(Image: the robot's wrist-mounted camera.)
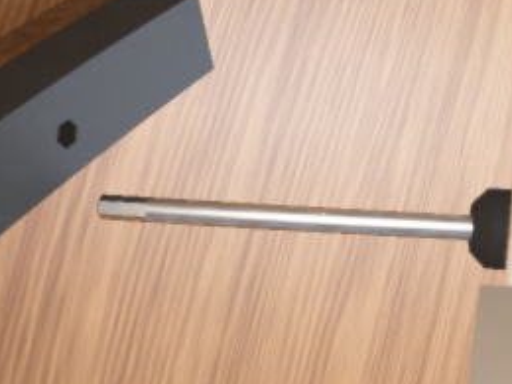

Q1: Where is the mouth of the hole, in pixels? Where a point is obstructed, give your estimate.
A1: x=67, y=134
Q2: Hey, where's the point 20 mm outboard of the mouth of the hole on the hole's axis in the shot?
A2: x=142, y=148
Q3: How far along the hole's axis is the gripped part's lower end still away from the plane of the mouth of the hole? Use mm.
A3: 1.1 mm
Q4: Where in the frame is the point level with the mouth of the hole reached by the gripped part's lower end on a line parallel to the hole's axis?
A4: x=96, y=205
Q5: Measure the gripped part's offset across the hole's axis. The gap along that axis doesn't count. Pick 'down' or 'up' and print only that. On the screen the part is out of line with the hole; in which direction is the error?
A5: down
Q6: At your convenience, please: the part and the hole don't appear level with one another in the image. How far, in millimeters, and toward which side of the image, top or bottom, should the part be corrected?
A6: Toward the top, 12.0 mm
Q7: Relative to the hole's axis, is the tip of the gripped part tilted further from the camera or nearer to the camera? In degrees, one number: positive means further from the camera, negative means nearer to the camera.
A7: -28
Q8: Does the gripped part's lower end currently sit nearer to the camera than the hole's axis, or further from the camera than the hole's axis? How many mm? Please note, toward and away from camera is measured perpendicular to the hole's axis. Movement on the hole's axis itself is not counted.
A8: Further, 11.5 mm
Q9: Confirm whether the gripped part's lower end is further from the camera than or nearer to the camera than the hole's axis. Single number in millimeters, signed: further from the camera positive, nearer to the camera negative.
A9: +11.5
